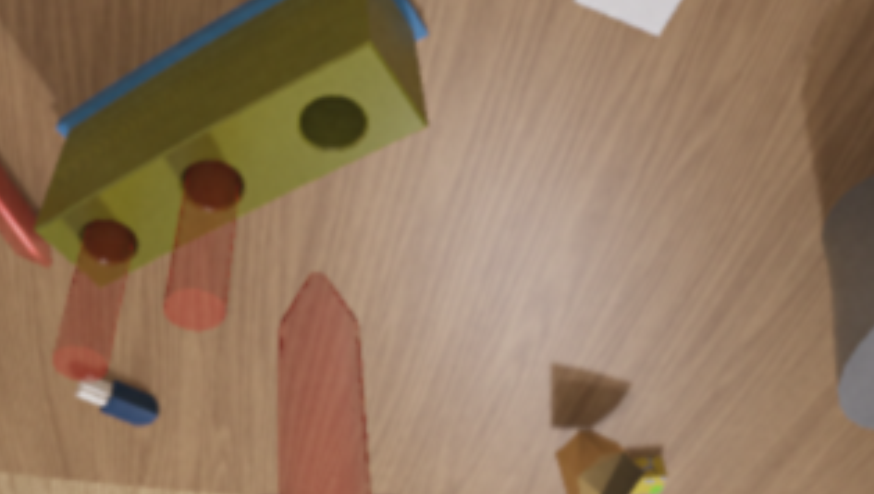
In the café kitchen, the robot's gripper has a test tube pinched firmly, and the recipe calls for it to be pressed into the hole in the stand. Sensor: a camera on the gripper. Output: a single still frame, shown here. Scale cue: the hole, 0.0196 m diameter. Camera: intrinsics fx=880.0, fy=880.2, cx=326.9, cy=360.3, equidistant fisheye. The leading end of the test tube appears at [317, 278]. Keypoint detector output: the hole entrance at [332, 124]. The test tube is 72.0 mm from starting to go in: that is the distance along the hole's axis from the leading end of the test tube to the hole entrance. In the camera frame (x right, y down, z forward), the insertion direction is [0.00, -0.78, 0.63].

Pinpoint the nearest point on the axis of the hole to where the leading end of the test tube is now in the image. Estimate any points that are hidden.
[334, 305]

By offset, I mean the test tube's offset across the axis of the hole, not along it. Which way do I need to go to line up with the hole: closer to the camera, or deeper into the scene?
Deeper into the scene.

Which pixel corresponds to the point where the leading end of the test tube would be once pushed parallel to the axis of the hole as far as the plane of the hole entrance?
[319, 99]

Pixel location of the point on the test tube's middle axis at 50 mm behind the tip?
[324, 465]

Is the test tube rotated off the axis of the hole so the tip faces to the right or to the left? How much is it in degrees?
left, 2°

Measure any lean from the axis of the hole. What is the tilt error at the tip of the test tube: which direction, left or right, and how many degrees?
Left, 2°
